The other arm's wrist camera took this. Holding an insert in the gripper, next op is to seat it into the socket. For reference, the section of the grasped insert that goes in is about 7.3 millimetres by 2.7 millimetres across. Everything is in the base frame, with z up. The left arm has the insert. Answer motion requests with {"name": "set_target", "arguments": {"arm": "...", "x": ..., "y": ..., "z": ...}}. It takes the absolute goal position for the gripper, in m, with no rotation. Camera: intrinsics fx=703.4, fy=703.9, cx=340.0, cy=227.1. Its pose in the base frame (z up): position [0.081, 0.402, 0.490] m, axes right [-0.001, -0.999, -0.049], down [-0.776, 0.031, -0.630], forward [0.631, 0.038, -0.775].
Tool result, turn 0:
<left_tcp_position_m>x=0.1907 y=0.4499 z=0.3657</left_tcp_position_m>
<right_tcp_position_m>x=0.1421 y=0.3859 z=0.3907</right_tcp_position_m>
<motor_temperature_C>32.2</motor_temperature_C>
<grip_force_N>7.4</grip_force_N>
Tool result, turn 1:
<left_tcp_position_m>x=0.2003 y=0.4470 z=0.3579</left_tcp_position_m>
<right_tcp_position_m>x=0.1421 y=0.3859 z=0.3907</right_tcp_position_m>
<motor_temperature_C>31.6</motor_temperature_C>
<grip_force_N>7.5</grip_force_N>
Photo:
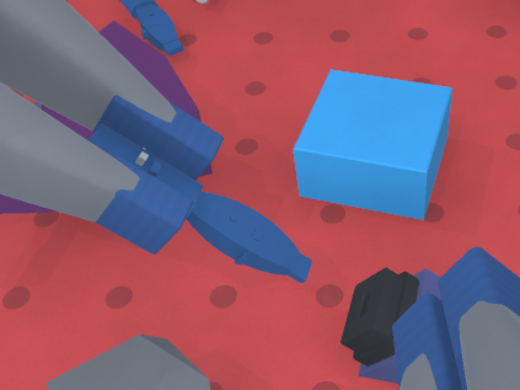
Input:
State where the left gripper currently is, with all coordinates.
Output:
x=0.2003 y=0.4470 z=0.3579
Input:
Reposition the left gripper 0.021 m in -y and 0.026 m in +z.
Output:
{"name": "set_target", "arguments": {"arm": "left", "x": 0.2003, "y": 0.4260, "z": 0.3839}}
